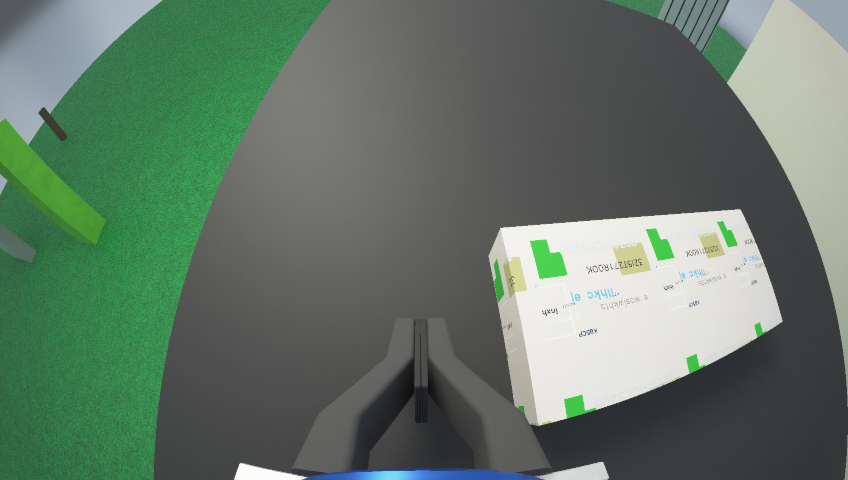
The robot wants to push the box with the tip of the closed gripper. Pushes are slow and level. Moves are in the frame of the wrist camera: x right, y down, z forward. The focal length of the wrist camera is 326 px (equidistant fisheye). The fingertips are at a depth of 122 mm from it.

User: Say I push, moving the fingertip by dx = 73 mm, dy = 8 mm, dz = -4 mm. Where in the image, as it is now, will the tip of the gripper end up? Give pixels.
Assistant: [594, 351]

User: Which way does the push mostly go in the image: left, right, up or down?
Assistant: right

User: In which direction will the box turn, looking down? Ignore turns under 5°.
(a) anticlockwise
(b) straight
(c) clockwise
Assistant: a
